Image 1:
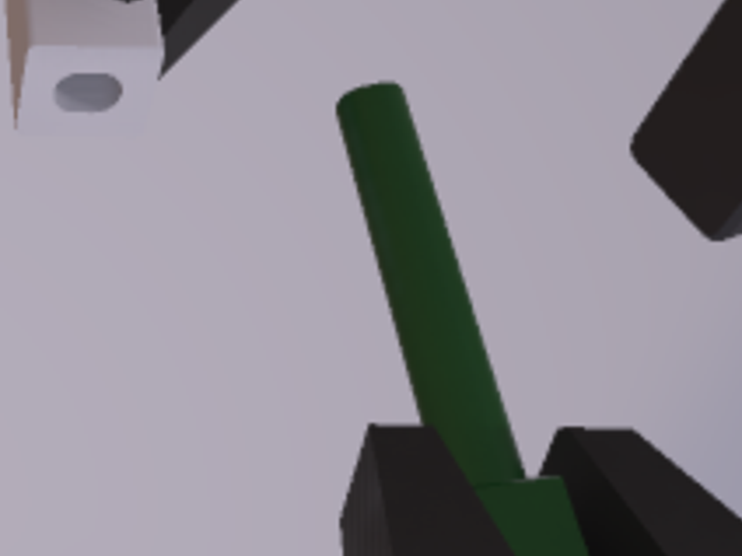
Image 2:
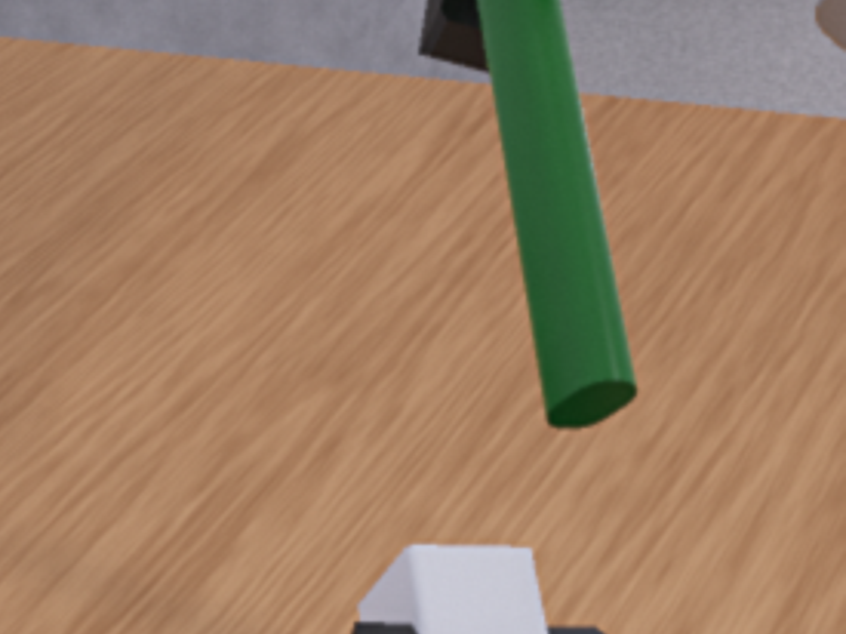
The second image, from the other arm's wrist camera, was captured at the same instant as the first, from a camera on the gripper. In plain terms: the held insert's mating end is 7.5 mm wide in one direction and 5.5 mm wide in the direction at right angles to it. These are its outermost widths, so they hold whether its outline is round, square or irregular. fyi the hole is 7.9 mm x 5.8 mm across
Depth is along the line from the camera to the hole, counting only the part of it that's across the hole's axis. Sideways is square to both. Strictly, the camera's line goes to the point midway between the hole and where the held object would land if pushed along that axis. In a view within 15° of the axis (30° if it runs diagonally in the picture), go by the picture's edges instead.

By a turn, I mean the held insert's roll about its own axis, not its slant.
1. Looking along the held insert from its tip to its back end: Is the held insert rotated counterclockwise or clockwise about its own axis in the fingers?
clockwise
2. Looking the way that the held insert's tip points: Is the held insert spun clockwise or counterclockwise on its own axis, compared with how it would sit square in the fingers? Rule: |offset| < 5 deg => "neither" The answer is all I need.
counterclockwise
